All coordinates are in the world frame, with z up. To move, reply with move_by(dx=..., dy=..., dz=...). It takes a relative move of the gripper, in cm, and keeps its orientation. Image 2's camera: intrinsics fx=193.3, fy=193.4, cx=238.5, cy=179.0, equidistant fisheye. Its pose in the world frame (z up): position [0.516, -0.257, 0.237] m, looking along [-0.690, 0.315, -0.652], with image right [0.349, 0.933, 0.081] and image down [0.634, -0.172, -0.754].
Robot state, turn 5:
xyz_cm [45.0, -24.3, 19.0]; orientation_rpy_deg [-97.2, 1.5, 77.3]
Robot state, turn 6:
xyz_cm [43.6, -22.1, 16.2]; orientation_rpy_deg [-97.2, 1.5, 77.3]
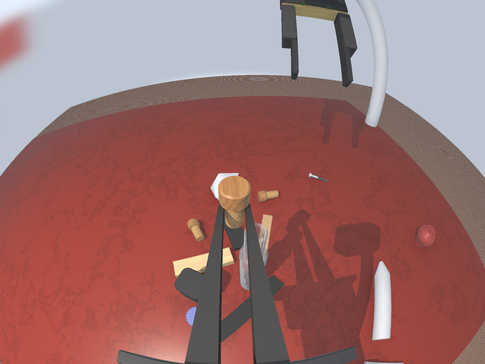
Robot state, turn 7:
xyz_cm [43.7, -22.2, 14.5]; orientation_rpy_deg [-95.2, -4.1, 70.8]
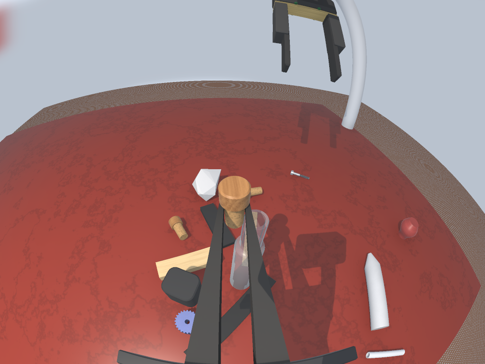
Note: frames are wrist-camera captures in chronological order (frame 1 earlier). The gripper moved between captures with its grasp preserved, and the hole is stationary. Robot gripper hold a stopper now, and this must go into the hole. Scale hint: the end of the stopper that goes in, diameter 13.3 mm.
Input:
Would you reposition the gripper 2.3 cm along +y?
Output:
move_by(dx=0.0, dy=2.3, dz=0.0)

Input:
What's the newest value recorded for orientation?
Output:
[-95.2, -4.1, 70.8]

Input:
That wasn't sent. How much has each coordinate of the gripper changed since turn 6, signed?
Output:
[0.1, -0.1, -1.7]
